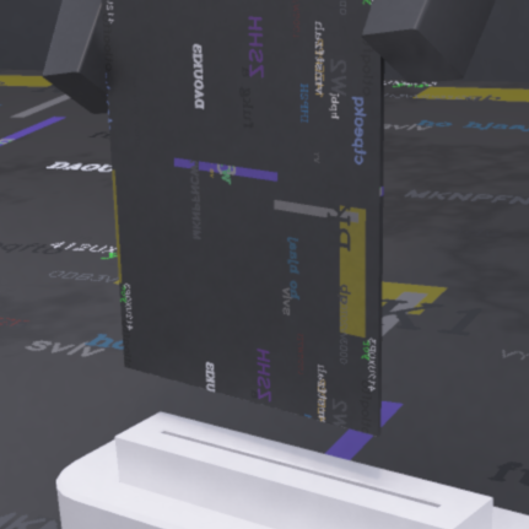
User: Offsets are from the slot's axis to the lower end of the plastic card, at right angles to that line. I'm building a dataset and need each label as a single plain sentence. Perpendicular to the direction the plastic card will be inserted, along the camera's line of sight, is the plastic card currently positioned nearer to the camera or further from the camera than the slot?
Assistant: It is positioned further from the camera.
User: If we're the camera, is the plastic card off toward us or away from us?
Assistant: away from us
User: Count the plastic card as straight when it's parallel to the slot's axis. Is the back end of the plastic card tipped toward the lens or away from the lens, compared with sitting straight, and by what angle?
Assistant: Away from the lens, 2°
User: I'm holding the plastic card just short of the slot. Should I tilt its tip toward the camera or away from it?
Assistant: Away from the camera.
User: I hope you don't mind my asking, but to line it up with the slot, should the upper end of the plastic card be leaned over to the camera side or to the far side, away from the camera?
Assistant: Camera side
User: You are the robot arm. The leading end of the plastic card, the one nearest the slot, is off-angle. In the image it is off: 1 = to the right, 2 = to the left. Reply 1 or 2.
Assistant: 2
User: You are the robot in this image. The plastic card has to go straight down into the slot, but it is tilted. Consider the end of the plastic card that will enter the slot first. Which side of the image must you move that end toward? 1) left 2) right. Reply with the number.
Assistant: 2
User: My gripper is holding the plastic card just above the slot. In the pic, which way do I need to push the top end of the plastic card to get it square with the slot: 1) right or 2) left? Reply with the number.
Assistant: 2
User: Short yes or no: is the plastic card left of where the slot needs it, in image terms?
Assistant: Yes
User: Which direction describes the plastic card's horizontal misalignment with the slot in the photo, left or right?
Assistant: Left
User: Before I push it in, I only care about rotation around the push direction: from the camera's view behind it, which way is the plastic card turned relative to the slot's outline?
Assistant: Clockwise
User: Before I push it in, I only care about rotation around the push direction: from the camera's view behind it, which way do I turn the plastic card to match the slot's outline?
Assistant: Counterclockwise
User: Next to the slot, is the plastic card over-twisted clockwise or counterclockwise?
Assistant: clockwise
